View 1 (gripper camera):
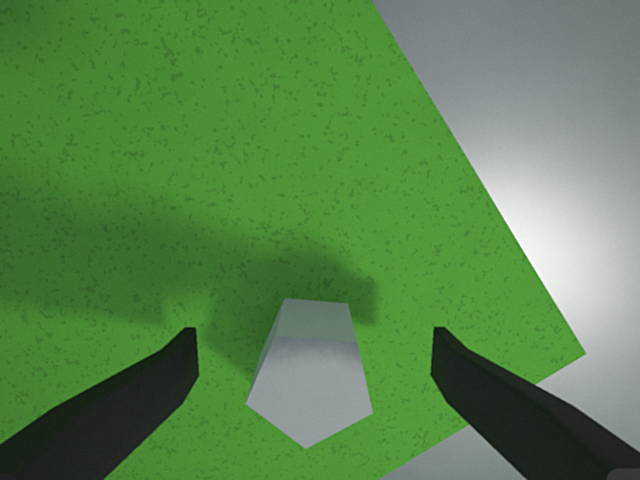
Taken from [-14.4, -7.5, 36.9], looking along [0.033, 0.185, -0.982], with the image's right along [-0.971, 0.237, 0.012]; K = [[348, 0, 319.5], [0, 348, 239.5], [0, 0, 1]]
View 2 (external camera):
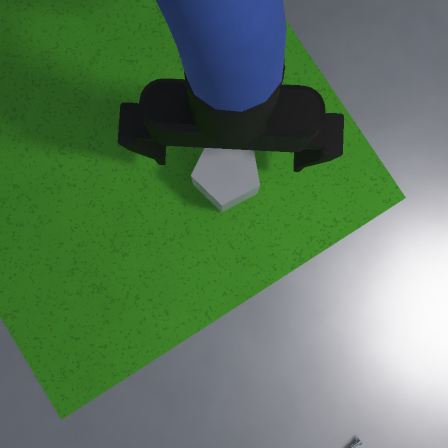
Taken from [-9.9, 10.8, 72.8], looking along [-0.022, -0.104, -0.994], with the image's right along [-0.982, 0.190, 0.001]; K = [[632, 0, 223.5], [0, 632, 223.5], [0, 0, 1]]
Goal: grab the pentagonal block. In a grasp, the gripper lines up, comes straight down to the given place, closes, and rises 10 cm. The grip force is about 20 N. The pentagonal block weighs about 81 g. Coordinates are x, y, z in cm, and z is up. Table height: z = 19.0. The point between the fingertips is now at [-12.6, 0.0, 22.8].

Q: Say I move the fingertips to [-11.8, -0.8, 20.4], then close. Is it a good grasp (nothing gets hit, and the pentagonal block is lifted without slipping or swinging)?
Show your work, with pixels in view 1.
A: Open fingertips: [193, 316] and [398, 316]
Their height above the table: 1.4 cm
Way in: clear.
The fingers overlap it by 3.0 cm from their tips.
Width at the pads: 4.2 cm
Once gripped, the pads press on it about 20° from head-on.
Weight: about 81 g
Center of mass: [311, 362], 1.9 cm horizontally from the middle of where it's gripped
The pads can hold that.
Answer: Yes
